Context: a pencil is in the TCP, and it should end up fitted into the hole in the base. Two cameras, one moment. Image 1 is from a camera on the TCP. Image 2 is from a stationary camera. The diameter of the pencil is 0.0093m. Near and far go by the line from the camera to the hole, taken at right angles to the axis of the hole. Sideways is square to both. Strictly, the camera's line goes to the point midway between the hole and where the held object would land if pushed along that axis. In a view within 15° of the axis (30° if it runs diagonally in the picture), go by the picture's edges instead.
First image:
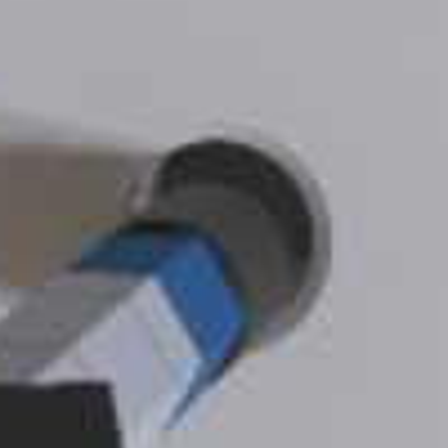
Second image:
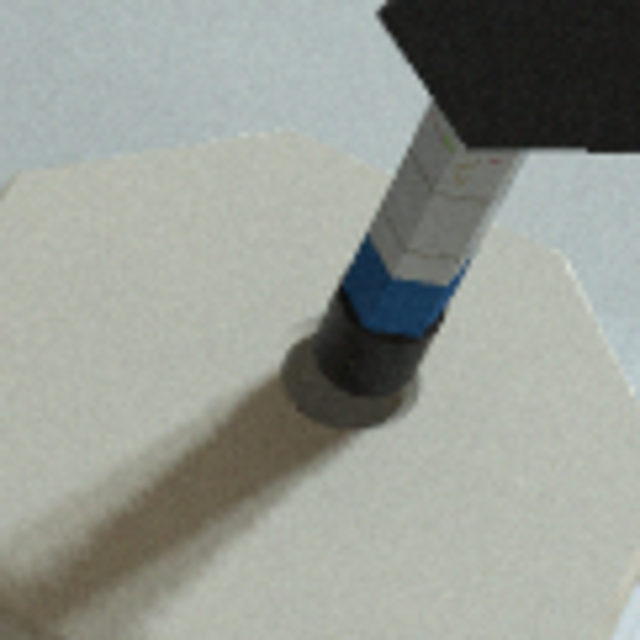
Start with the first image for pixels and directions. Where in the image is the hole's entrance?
(214, 240)

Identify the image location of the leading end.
(210, 263)

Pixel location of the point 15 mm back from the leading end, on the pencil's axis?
(139, 329)

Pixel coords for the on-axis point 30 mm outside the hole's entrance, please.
(163, 316)

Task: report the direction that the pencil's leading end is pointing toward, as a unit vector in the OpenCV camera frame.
[0.20, -0.03, 0.98]

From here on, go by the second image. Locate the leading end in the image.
(363, 356)

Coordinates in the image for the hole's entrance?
(345, 372)

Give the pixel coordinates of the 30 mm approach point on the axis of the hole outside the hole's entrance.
(433, 149)

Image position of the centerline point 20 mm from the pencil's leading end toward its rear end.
(420, 244)

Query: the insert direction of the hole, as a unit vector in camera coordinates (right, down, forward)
[-0.04, 0.57, 0.82]

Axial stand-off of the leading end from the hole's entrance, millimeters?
3.1 mm

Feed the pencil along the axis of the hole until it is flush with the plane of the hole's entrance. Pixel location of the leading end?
(354, 378)

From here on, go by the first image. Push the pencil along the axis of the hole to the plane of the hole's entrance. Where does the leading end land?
(214, 256)

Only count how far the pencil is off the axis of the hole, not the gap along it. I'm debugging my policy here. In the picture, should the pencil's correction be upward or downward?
Upward

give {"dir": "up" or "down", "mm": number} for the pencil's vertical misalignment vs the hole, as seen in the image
{"dir": "down", "mm": 0.9}

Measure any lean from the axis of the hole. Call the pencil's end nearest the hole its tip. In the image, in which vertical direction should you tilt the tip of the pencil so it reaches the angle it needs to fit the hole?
Down

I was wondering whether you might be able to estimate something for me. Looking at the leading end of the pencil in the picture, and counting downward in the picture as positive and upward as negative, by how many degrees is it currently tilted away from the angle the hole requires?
-5.5°

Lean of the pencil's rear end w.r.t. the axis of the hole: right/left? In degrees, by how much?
9.1° left

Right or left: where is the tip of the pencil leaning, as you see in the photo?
right
